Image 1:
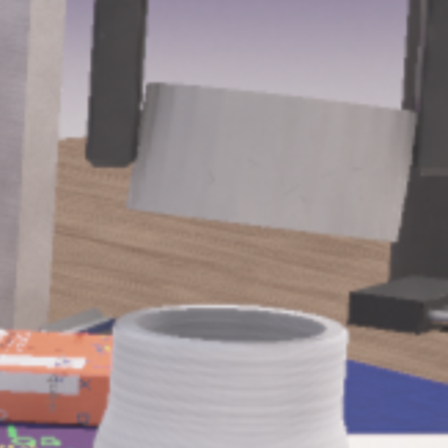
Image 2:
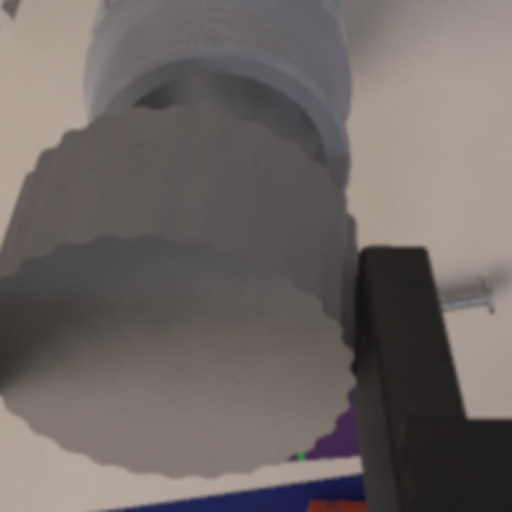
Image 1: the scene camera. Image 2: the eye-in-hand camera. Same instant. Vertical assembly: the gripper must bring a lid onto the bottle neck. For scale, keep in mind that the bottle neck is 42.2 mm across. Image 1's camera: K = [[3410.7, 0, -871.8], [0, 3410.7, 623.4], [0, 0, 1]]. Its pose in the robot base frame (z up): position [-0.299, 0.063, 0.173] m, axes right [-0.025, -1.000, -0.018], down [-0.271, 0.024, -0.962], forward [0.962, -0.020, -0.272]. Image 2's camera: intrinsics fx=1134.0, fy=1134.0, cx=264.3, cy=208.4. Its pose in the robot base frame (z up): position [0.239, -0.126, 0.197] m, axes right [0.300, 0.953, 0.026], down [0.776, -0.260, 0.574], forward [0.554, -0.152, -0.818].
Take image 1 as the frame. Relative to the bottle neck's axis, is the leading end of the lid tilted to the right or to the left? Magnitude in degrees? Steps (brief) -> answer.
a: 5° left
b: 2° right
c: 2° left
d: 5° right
Leading end at [259, 224]
20 mm back along its center line: [278, 116]
If it were straight, that would be at [267, 117]
The difference has a component of 10.9 px to the right
At about 5.68 px/mm, that's 10.9 / 5.68 = 1.9 mm
Its rear end leans asin(1.9 / 20) = 5° that way, so its leading end points to the left
Final answer: a
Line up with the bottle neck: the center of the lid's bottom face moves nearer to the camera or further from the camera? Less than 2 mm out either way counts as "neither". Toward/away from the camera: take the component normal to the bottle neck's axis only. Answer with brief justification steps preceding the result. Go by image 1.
Image 1: leading end at [259, 224], bottle neck at [229, 324]
Image 2: leading end at [187, 240], bottle neck at [217, 171]
Let g be the gap along the axis, d the offset away from image 1's camera, and s the offset to the right in image 1
s ≈ 4.1 mm
In image 1 it looks 18.8 mm out along the axis: 0.98 g + 0.18 d = 18.8
In image 2 it looks 9.9 mm out along the axis: 0.55 g + 0.84 d = 9.9
Solving: g = 19.3 mm, d = -0.9 mm
Final answer: neither
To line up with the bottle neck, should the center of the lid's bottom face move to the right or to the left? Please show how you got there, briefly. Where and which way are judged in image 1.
Leading end at [259, 224], bottle neck at [229, 324]
Gap along the axis ≈ 19.3 mm
Pushed straight on, it lands at [252, 326]
Its miss has a component of 22.7 px to the right
Scale that way ≈ 5.57 px/mm
Offset = 22.7 / 5.57 = 4.1 mm
Final answer: left
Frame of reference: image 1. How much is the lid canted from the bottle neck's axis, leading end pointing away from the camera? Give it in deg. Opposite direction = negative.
-8
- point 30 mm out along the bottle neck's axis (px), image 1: [241, 165]
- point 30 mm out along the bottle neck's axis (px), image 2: [215, 293]
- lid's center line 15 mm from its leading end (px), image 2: [173, 319]
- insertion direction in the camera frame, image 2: [-0.03, -0.57, 0.82]
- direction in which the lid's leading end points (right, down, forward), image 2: [0.08, -0.68, 0.73]
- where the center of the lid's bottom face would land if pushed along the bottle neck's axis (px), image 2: [191, 166]
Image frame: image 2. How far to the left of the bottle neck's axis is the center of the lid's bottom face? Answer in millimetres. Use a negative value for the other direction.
+4.1
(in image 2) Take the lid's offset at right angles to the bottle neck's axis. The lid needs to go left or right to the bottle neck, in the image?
Right
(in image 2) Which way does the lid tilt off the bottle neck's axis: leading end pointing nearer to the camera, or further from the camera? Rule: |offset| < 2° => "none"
nearer
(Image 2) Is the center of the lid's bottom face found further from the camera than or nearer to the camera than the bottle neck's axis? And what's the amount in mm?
0.7 mm nearer
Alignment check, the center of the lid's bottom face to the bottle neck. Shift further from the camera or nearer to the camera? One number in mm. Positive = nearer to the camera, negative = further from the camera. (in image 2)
-0.7
